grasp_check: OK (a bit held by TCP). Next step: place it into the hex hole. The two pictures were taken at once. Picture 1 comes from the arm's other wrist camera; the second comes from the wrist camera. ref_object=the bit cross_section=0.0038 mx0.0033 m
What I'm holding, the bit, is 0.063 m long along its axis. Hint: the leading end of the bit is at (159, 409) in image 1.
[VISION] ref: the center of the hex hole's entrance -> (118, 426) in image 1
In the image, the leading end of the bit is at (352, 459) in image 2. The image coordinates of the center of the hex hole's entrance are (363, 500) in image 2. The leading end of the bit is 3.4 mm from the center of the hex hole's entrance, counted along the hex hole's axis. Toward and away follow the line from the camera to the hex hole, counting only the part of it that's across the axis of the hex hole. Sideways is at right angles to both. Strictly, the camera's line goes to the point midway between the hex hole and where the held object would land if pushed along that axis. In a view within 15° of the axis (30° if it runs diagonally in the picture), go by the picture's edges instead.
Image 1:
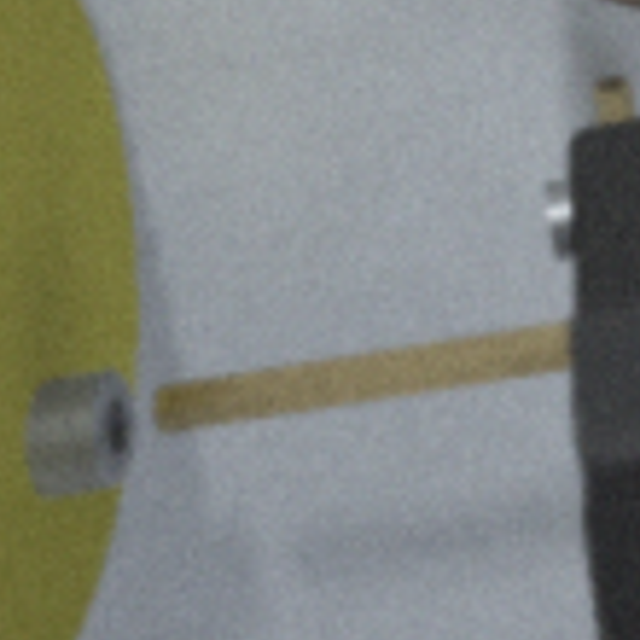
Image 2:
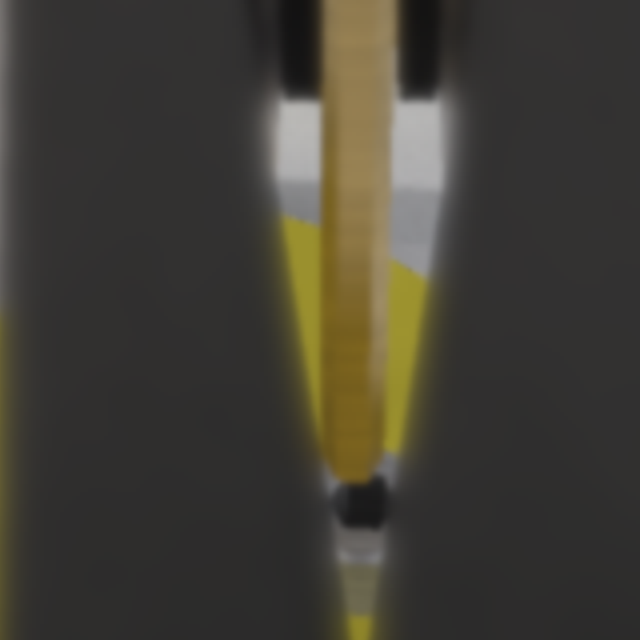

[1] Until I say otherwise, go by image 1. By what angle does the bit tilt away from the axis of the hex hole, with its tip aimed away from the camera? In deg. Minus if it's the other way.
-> 0
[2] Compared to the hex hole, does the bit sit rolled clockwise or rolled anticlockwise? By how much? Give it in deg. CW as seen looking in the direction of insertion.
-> Anticlockwise, 4°
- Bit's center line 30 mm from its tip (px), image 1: (541, 348)
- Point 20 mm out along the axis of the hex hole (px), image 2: (363, 273)
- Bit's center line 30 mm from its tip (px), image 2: (356, 88)
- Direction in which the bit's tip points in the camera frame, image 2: [-0.01, 0.82, 0.58]
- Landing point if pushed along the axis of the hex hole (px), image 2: (352, 495)
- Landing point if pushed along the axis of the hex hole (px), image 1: (117, 416)
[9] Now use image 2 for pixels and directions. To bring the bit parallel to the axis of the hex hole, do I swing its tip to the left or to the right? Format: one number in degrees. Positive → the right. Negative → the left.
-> 1
